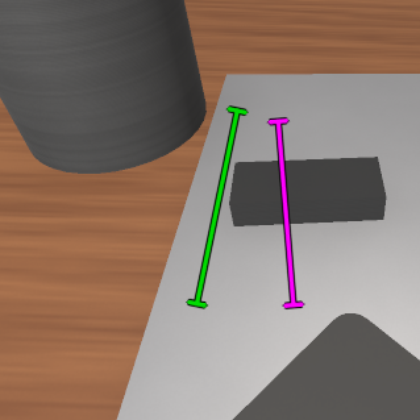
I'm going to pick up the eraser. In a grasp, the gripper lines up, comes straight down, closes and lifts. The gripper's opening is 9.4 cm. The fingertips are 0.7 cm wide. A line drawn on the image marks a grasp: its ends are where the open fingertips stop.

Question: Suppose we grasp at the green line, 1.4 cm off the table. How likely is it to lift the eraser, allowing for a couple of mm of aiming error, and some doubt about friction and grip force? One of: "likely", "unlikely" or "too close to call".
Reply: unlikely
